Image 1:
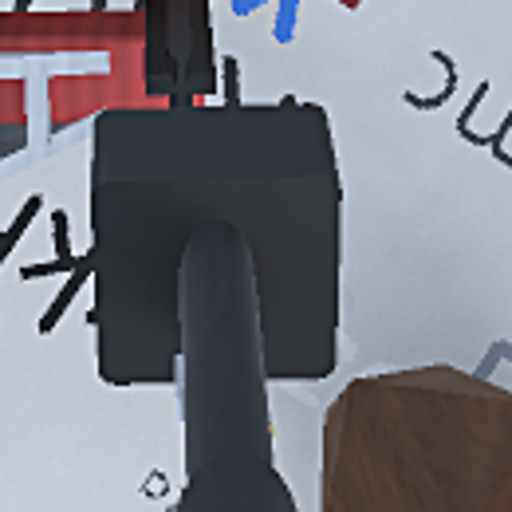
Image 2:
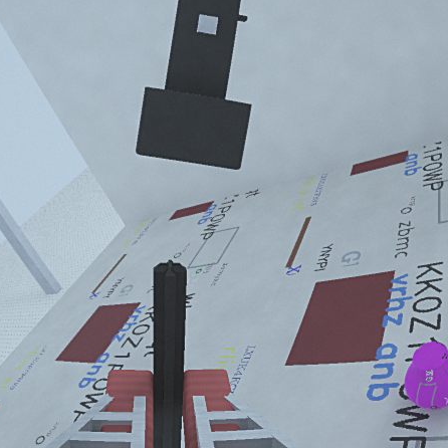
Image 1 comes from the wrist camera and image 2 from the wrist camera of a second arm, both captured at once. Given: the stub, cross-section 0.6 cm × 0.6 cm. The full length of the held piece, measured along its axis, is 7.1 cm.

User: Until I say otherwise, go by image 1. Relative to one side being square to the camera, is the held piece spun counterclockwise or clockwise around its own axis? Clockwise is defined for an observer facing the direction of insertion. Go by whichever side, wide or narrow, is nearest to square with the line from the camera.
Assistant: clockwise
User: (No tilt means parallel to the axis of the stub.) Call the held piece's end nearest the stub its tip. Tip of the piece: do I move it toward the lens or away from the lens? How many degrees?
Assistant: Away from the lens, 9°
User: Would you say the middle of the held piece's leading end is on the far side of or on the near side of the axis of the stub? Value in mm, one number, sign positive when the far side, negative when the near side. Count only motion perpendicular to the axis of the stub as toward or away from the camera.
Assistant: 3
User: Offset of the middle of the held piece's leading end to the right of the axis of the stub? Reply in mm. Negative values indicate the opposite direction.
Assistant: 2
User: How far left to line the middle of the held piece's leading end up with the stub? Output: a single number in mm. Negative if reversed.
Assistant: 2
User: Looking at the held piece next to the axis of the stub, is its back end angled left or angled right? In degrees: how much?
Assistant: 0°
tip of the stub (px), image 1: [180, 89]
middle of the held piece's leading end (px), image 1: [211, 205]
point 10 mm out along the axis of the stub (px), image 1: [183, 131]
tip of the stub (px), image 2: [170, 263]
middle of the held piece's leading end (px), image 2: [185, 155]
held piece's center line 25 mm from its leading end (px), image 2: [207, 12]
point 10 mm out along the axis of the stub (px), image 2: [170, 209]
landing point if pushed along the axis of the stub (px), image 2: [183, 259]
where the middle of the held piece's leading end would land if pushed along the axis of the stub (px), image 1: [204, 117]
